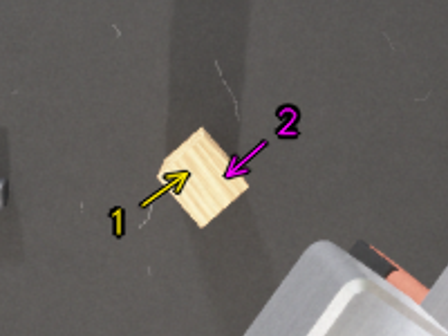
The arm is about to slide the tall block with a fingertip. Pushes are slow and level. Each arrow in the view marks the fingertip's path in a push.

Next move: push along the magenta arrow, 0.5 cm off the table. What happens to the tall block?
It slides, and turns clockwise by about 30° (seen from above).
